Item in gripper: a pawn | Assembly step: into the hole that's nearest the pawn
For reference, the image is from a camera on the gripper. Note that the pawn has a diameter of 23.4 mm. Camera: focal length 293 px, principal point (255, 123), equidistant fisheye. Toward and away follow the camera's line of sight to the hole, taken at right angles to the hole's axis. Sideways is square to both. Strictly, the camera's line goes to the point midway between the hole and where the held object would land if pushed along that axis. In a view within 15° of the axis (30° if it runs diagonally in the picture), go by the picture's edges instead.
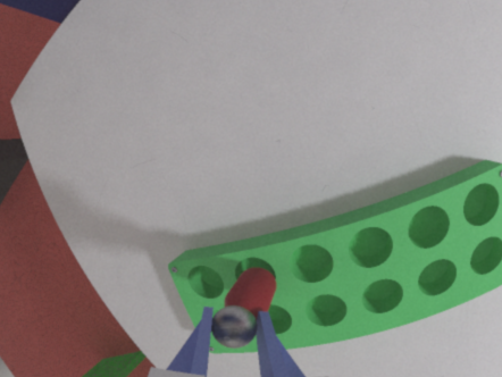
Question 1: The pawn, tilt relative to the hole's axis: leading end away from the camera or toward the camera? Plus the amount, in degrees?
6 deg away
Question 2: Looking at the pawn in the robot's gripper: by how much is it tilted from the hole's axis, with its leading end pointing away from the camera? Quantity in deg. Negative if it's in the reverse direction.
+6
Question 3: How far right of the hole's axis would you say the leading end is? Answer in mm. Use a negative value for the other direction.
+3.9
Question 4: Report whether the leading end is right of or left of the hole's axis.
Right
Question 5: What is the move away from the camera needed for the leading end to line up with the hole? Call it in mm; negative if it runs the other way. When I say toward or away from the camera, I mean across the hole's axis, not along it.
-1.7
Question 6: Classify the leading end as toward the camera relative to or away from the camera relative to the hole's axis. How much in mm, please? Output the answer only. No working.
1.7 mm away
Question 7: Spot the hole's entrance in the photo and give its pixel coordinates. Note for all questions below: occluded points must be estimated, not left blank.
(255, 275)
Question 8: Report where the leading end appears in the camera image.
(257, 284)
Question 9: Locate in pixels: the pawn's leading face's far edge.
(250, 297)
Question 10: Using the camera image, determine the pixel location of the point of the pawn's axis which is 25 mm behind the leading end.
(247, 302)
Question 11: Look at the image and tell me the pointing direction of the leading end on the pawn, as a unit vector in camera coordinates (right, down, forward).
[0.22, 0.11, 0.97]
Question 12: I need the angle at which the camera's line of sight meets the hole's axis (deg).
33
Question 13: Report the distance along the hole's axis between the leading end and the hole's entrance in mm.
4.8 mm
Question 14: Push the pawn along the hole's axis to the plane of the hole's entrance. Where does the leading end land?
(259, 280)
